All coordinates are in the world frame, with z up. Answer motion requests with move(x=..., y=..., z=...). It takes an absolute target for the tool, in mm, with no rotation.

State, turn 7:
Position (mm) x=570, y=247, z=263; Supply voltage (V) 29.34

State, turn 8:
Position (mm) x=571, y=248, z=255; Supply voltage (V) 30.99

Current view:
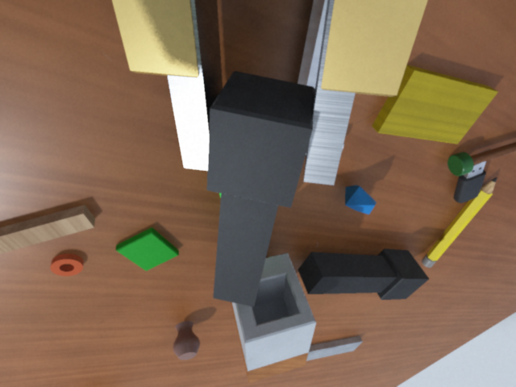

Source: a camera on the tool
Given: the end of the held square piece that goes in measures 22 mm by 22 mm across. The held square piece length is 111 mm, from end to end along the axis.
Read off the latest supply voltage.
30.99 V
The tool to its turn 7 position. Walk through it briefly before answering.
Now at x=571, y=248, z=255
Move by x=-1, y=-1, z=8
x: 571 - 1 = 570
y: 248 - 1 = 247
z: 255 + 8 = 263
Answer: move(x=570, y=247, z=263)
